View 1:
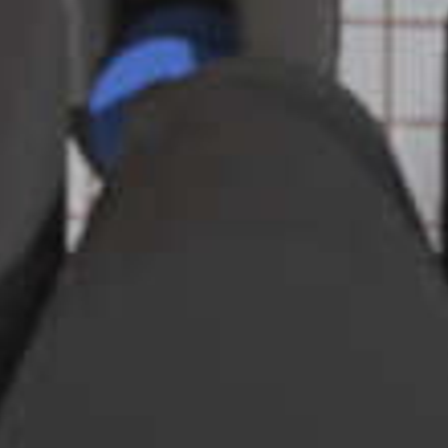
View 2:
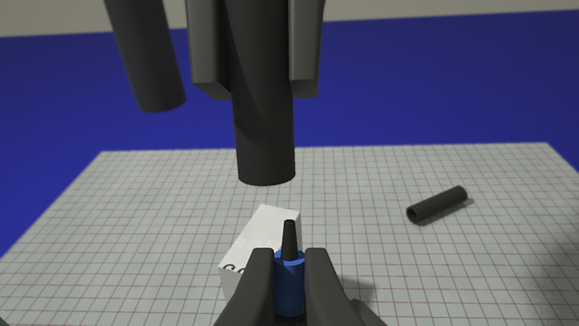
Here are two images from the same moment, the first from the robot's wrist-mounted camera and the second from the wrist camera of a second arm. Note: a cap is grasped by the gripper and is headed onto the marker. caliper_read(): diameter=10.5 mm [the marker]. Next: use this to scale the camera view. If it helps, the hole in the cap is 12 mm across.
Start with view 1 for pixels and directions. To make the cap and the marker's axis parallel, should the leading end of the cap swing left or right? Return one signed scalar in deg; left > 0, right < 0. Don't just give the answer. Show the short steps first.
Leading end at (254, 210)
30 mm back along its center line: (253, 328)
If it were straight, that would be at (225, 339)
The difference has a component of 27.1 px right
At about 25.36 px/mm, that's 27.1 / 25.36 = 1.1 mm
Its rear end leans asin(1.1 / 30) = 2° that way, so its leading end points left
Answer: -2
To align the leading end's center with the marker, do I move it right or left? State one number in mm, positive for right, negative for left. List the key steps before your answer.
Leading end at (254, 210), marker at (153, 146)
Gap along the axis ≈ 12.7 mm
Pushed straight on, it lands at (263, 172)
Its miss has a component of 109.4 px right
Scale that way ≈ 17.8 px/mm
Offset = 109.4 / 17.8 = 6.1 mm
Answer: -6.1
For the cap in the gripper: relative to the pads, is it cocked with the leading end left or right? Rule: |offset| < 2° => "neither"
neither
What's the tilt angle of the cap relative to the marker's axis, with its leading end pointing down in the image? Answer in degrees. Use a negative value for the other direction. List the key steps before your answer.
Leading end at (254, 210)
30 mm back along its center line: (253, 328)
If it were straight, that would be at (225, 339)
The difference has a component of 11.2 px up in the image
At about 26.35 px/mm, that's 11.2 / 26.35 = 0.4 mm
Its rear end leans asin(0.4 / 30) = 1° that way, so its leading end points down in the image
Answer: 1
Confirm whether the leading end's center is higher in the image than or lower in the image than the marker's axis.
Lower
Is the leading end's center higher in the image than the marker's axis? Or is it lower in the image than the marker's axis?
Lower
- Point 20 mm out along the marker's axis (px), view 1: (122, 206)
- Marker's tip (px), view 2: (289, 221)
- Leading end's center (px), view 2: (267, 176)
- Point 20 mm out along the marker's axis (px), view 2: (289, 152)
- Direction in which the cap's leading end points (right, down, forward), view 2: [0.04, 0.95, 0.31]
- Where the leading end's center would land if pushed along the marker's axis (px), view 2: (267, 218)
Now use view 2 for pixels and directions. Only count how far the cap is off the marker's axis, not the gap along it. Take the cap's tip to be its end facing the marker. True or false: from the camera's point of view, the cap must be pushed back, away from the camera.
False
